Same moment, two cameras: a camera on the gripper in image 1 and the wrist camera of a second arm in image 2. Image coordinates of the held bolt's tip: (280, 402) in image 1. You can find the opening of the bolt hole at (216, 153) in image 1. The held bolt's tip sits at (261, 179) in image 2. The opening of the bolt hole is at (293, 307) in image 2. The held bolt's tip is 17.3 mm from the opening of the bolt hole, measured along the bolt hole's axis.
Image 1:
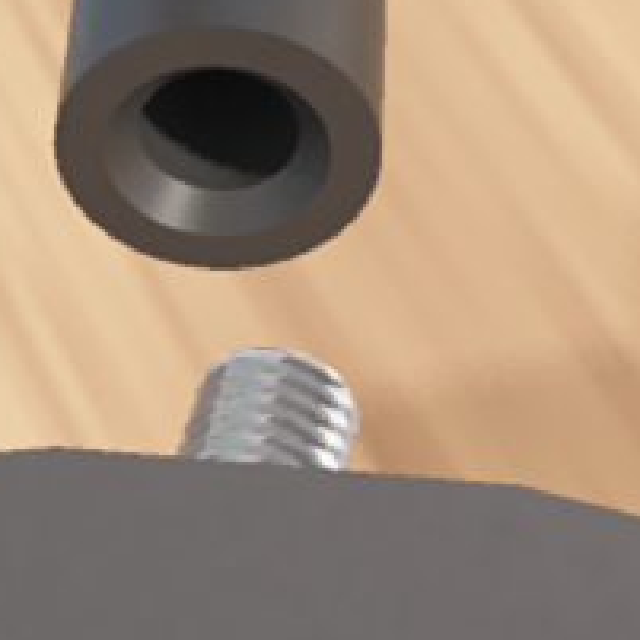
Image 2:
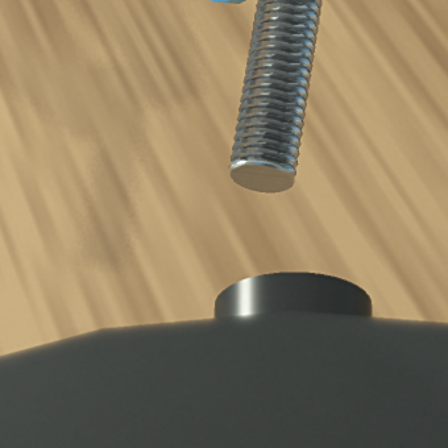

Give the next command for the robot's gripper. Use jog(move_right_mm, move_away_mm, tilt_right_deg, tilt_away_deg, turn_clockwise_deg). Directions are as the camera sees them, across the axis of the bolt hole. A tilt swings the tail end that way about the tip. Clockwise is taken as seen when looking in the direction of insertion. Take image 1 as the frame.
jog(-4.0, 0.2, 10, 1, 0)
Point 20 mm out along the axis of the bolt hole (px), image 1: (192, 442)
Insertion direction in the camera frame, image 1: [0.11, -0.77, 0.63]
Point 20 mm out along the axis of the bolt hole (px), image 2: (292, 149)
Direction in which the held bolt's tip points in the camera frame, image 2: [-0.14, 0.94, -0.30]
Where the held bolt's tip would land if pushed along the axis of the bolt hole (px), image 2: (260, 314)
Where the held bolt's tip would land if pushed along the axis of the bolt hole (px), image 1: (295, 154)
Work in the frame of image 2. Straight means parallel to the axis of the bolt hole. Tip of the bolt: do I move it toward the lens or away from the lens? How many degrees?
Toward the lens, 6°
